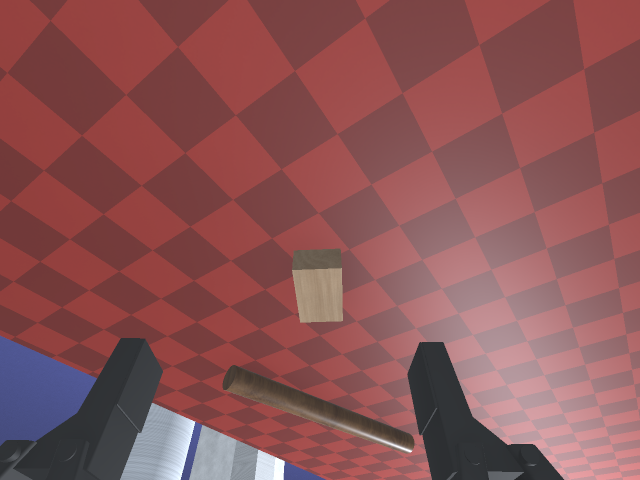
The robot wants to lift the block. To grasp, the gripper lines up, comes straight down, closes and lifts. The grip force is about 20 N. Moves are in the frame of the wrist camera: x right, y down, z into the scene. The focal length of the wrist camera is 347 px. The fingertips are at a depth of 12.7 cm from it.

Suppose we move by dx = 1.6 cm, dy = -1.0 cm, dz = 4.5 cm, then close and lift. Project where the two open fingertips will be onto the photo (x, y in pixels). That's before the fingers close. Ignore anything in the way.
(230, 305) and (420, 307)

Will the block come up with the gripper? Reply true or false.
false

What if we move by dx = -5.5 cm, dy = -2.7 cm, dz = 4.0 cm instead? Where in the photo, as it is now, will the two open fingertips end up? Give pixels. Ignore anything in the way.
(80, 271) and (277, 274)

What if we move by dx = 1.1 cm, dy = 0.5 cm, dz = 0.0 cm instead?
(186, 370) and (443, 373)

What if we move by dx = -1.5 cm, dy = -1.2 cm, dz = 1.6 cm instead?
(137, 313) and (366, 316)

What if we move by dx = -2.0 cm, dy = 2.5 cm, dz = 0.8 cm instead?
(113, 413) and (357, 415)
